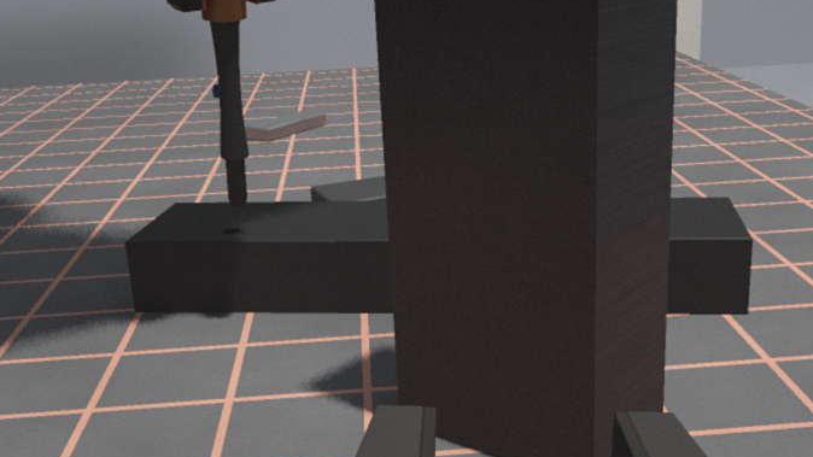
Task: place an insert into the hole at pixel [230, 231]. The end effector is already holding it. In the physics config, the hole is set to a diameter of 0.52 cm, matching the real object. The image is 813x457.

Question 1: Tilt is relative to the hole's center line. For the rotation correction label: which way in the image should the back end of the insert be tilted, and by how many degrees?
Left, 2°
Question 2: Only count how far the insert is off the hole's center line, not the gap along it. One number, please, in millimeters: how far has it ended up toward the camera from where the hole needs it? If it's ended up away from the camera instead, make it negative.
+18.8 mm
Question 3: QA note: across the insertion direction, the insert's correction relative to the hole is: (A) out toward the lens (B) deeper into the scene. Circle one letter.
B
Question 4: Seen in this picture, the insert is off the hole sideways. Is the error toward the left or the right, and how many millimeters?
Toward the right, 2.6 mm
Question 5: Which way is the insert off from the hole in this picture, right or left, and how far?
Right, 2.6 mm
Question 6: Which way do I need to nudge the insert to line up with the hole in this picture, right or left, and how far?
Left, 2.6 mm
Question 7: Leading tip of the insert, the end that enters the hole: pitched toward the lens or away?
Away
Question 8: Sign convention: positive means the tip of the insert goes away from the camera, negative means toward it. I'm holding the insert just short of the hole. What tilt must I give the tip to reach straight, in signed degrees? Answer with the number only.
-6
